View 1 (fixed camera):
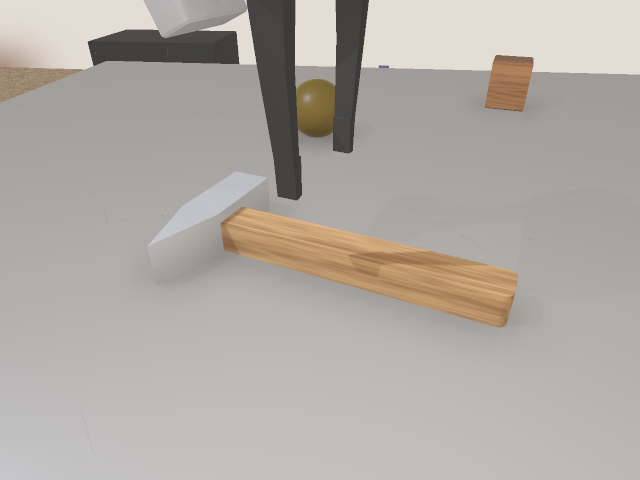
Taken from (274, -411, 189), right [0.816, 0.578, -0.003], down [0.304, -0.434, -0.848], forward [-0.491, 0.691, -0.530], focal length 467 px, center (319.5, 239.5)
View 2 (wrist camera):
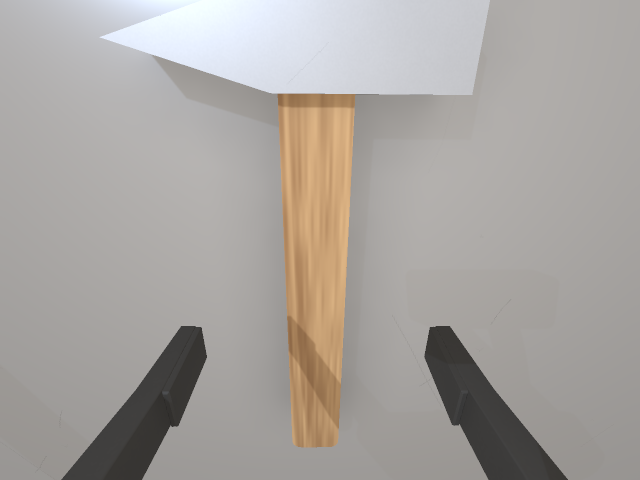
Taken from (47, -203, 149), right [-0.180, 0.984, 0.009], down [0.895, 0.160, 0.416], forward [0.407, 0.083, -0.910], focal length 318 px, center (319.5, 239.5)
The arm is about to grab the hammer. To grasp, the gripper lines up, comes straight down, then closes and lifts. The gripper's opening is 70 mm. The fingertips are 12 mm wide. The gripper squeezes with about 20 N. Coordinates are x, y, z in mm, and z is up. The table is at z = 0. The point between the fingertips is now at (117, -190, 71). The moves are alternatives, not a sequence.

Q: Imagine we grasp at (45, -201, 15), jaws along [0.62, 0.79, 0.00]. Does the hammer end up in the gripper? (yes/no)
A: no

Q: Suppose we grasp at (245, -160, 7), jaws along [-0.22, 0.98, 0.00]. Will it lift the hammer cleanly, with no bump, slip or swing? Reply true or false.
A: false

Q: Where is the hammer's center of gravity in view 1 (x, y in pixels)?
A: (230, 220)

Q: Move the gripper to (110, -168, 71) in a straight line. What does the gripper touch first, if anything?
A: Nothing
